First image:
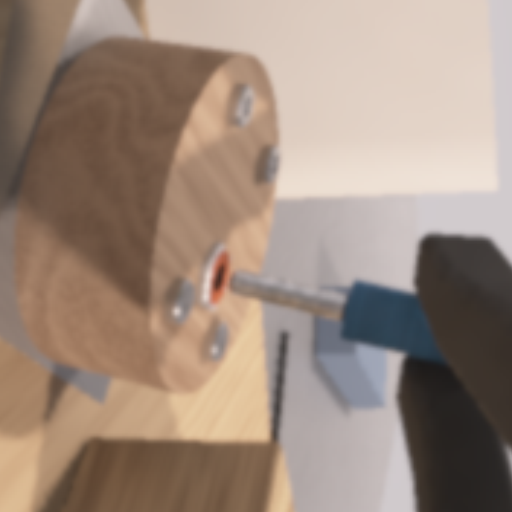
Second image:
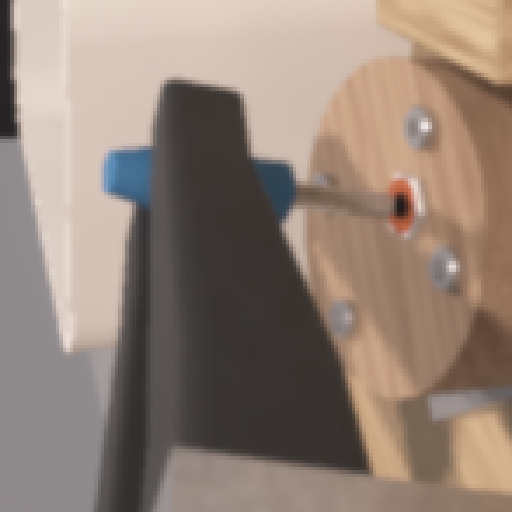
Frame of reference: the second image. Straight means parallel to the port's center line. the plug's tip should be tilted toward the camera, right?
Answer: no
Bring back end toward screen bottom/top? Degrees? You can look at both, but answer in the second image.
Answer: Toward screen bottom, 7°
